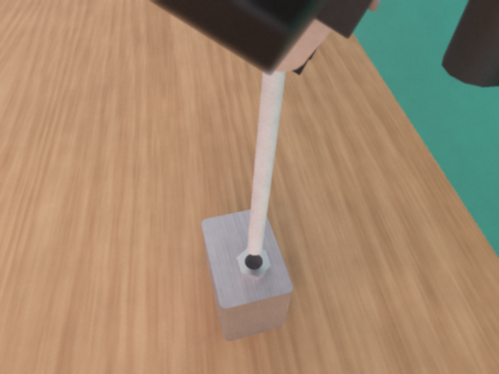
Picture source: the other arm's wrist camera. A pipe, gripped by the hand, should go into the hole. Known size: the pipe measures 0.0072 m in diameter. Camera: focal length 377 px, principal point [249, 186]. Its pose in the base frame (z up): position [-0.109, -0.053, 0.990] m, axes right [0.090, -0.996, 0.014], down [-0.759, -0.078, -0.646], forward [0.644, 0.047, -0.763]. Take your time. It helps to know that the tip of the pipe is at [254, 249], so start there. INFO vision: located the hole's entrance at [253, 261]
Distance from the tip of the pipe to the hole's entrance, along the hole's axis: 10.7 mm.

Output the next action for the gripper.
Swing the pipe's top 2° left and 6° closer to the camera, pivoting on its tip. Shift the pipe 0.8 mm closer to the camera. Then guide it straight in.
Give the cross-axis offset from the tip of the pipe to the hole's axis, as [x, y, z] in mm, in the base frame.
[-0.8, 0.1, 0.0]
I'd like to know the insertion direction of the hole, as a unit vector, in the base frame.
[0.00, 0.00, -1.00]
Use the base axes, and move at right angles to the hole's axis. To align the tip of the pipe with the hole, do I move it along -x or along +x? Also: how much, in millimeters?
0.8 mm -x
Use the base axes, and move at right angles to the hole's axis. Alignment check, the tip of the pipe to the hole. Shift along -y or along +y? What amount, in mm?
0.1 mm +y
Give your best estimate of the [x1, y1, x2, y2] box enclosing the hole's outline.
[244, 253, 262, 269]
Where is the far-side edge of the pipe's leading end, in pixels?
[254, 243]
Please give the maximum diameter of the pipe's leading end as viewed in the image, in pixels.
15
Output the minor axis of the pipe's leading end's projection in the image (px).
12
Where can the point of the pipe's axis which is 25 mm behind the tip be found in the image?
[258, 215]
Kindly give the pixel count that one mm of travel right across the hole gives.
2.0
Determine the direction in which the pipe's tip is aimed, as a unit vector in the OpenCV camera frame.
[-0.06, 0.72, 0.70]
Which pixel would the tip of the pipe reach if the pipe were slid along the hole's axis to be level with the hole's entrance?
[254, 260]
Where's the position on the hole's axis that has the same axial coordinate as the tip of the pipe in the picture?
[254, 250]
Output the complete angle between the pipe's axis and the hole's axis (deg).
6
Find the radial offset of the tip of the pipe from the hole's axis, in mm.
0.8
